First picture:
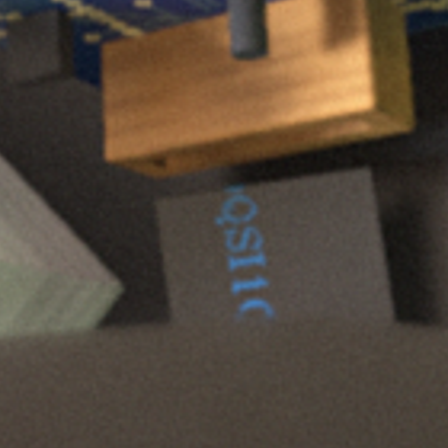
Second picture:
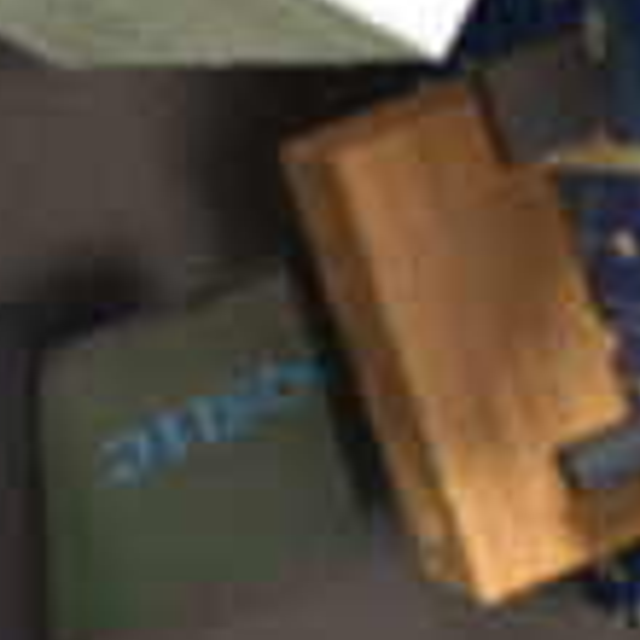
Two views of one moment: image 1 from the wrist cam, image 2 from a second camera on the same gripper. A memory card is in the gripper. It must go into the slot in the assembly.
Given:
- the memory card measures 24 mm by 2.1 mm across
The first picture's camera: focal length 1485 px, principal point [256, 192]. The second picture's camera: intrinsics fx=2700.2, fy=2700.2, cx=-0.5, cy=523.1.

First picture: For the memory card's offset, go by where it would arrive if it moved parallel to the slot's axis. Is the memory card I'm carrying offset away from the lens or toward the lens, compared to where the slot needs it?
It's offset away from the lens.
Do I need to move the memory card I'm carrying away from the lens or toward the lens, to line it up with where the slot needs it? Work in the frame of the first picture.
I need to move it toward the lens.
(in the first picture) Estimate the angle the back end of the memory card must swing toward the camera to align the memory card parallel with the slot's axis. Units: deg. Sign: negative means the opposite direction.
4
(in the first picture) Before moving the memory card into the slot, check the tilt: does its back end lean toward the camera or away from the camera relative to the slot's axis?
Away
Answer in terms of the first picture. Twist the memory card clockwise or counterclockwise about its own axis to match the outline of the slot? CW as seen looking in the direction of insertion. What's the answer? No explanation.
Counterclockwise
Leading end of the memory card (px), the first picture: [262, 183]
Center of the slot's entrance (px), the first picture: [257, 145]
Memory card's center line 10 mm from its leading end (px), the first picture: [275, 272]
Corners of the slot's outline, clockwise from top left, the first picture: [146, 161], [357, 119], [374, 128], [166, 169]
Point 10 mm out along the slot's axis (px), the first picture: [263, 233]
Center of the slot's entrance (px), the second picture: [381, 376]
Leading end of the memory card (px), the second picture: [322, 394]
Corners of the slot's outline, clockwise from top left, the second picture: [310, 197], [331, 200], [452, 553], [428, 543]
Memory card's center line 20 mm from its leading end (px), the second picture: [59, 509]
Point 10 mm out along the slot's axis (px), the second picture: [252, 431]
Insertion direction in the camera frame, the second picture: [0.91, -0.38, 0.14]
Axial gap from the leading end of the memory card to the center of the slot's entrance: 4.2 mm
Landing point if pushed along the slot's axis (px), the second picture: [375, 371]
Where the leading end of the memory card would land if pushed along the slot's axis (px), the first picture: [259, 147]
